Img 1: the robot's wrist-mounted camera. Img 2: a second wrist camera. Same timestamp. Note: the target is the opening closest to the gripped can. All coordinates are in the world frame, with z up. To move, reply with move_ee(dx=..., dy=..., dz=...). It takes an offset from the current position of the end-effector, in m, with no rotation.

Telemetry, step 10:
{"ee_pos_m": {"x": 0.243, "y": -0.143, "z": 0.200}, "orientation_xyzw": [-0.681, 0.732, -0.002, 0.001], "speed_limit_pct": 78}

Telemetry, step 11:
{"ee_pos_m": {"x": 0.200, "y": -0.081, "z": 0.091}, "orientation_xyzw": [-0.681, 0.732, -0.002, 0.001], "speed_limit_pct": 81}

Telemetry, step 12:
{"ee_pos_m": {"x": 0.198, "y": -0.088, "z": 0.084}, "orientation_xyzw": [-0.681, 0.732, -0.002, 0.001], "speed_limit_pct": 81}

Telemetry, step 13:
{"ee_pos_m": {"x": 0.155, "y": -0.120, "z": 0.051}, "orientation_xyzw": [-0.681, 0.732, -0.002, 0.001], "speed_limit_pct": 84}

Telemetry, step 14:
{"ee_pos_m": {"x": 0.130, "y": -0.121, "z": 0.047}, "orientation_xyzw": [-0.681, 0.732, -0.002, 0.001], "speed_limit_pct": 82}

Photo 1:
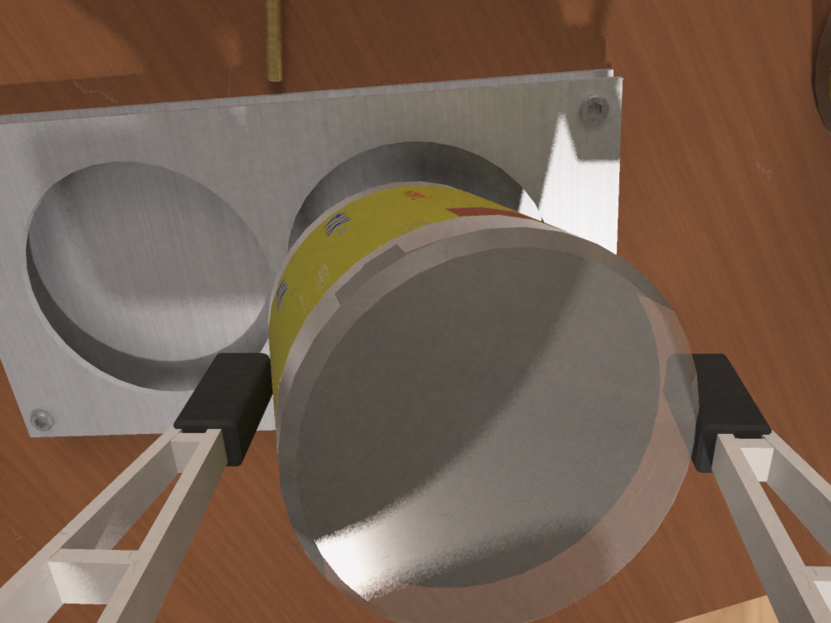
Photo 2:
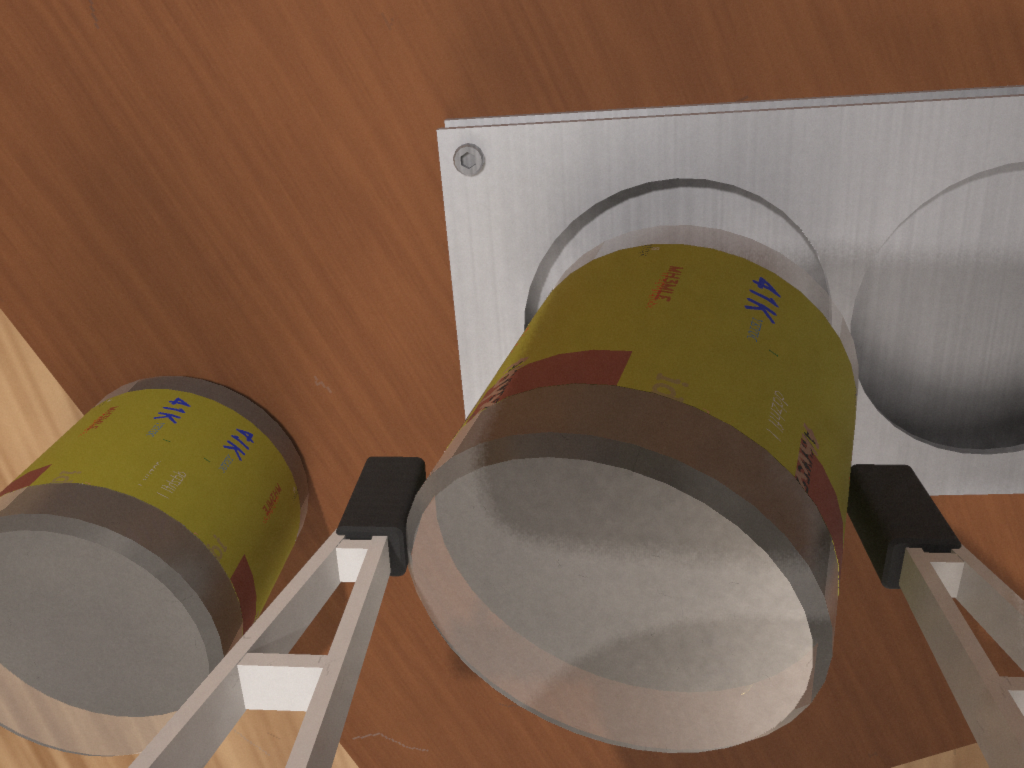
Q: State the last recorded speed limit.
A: 82%

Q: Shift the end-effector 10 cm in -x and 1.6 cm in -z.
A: move_ee(dx=-0.100, dy=0.000, dz=-0.016)
